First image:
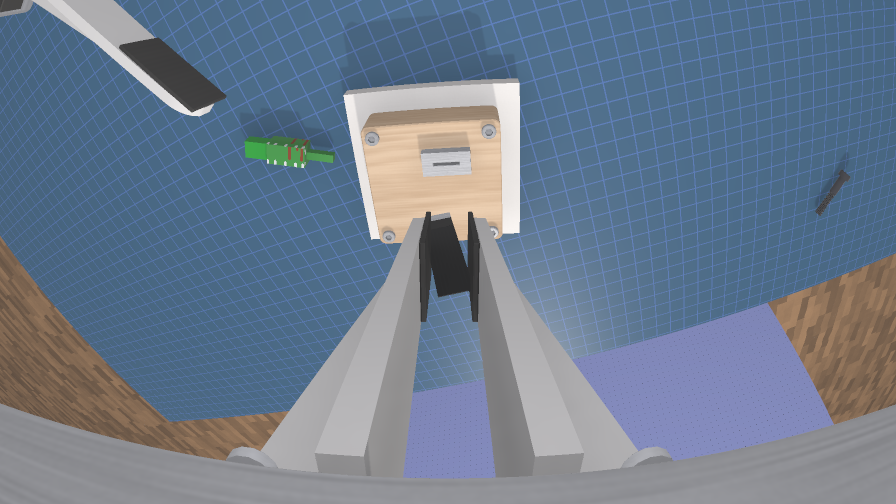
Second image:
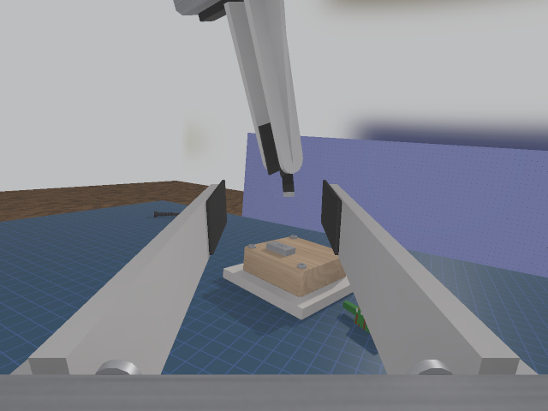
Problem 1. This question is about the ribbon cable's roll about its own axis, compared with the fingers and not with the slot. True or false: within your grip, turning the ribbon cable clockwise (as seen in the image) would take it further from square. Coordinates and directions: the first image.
False

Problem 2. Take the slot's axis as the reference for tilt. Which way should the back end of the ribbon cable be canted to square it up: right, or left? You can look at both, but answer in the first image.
It should be canted left.

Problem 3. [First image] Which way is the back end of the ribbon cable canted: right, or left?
It's canted right.

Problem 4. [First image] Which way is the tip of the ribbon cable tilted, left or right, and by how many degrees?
Left, 10 degrees

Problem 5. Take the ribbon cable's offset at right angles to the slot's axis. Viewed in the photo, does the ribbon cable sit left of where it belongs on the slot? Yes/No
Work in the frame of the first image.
Yes

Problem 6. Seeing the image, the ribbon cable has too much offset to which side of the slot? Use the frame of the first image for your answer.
The left

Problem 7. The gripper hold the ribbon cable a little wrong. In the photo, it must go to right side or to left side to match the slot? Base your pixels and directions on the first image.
Right side

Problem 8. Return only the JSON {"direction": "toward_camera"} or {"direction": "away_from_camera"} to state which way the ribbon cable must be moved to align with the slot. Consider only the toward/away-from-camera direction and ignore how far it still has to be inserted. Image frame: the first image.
{"direction": "toward_camera"}

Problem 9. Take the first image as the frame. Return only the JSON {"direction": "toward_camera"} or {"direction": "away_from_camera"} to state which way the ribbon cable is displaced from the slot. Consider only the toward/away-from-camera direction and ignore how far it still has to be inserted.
{"direction": "away_from_camera"}

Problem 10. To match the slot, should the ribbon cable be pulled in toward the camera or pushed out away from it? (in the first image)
Pulled in

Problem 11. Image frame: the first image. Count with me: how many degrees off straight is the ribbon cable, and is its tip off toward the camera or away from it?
5 degrees, away from the camera.

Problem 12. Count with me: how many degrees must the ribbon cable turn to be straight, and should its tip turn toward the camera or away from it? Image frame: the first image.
5 degrees, toward the camera.

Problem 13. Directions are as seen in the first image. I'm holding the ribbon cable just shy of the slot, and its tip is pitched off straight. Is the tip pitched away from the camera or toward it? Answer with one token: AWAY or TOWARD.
AWAY
